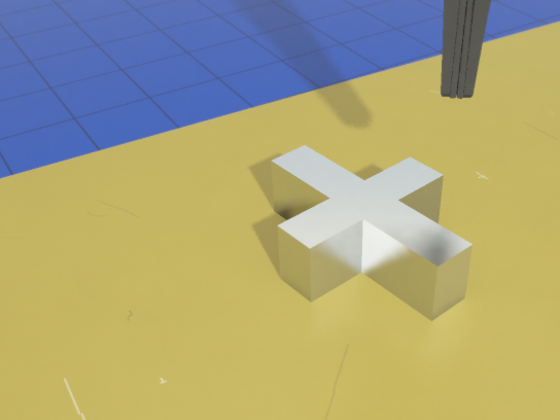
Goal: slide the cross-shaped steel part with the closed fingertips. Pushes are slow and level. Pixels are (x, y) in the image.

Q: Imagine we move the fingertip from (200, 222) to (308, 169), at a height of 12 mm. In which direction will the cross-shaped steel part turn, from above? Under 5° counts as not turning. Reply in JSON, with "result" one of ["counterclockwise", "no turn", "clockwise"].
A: {"result": "clockwise"}
